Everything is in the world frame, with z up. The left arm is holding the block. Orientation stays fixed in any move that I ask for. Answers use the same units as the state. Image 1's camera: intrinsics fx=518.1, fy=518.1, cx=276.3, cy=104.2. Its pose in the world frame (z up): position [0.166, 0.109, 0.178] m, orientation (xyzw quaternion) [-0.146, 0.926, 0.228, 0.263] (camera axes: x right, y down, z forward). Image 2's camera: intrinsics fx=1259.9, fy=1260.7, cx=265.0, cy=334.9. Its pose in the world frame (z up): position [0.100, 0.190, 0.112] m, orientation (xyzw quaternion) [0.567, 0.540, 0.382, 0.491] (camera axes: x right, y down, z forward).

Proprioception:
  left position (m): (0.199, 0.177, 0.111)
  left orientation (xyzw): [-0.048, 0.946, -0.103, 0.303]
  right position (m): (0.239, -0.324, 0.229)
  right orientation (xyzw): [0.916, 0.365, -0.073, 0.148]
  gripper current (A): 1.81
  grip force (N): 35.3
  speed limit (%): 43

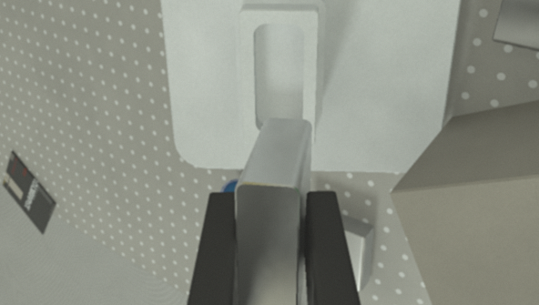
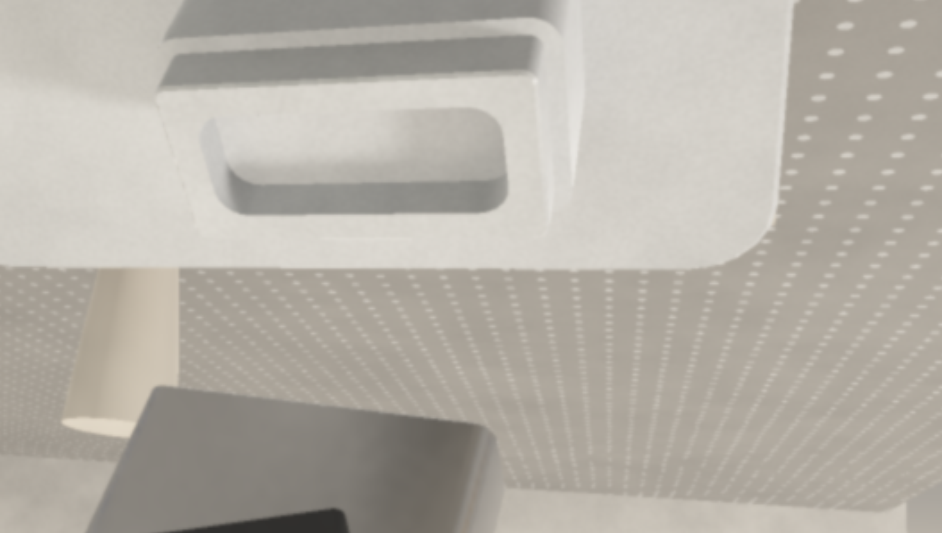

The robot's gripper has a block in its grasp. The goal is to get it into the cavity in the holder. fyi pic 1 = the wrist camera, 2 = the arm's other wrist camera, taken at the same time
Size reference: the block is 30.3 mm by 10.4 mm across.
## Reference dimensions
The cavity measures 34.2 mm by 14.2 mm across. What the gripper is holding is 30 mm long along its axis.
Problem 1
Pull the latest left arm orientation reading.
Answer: [-0.048, 0.946, -0.103, 0.303]
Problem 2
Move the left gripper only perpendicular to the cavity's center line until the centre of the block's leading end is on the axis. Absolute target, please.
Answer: (0.203, 0.171, 0.113)
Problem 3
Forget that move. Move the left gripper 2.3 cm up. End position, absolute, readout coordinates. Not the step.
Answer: (0.199, 0.177, 0.134)
